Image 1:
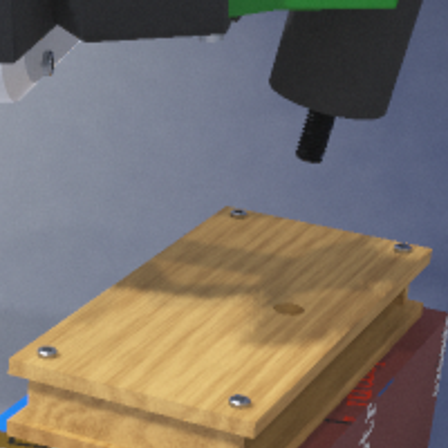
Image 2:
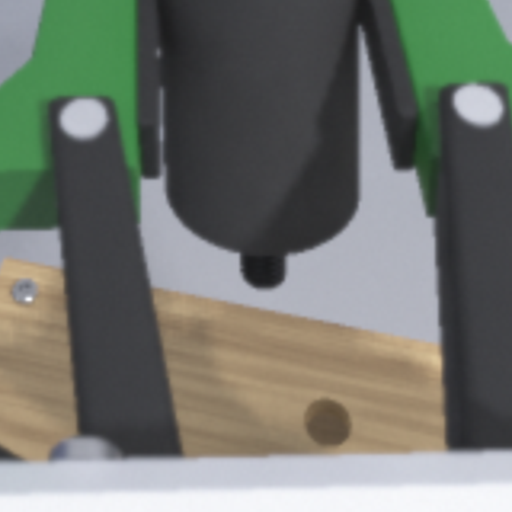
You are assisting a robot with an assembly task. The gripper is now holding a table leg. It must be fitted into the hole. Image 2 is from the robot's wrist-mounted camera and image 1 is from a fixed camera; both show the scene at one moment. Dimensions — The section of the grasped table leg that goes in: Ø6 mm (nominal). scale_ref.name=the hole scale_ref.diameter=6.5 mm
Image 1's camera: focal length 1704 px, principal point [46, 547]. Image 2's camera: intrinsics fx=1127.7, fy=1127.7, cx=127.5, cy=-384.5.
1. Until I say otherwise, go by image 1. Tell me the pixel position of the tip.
[308, 158]

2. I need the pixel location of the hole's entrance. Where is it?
[288, 309]

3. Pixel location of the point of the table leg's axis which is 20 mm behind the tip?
[337, 64]

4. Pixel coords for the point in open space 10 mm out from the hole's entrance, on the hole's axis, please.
[294, 264]

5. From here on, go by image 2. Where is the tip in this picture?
[263, 273]

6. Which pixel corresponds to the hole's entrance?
[327, 422]

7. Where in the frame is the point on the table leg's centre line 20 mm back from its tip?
[260, 136]

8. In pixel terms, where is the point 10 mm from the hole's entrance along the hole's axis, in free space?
[328, 373]

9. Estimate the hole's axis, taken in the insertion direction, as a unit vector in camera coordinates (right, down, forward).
[0.06, 0.93, 0.37]

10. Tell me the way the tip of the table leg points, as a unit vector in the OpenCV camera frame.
[0.04, 0.98, 0.20]

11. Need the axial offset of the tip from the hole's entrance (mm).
30

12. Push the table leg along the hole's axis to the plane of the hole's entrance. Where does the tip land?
[265, 427]

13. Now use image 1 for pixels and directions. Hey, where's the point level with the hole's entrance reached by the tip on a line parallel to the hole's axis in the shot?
[292, 294]

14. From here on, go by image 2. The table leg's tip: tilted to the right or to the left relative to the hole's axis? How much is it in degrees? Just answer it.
0.8 deg right

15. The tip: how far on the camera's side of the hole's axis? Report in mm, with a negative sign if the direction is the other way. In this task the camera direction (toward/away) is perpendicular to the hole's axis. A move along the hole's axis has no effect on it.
2

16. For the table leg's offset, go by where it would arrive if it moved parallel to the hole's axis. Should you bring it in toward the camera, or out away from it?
Out away from it

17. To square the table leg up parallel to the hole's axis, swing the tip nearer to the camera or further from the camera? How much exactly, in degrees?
10.0 deg further

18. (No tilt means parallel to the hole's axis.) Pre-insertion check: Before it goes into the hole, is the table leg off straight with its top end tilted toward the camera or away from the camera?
Its top end is tilted 10.0° away from the camera.
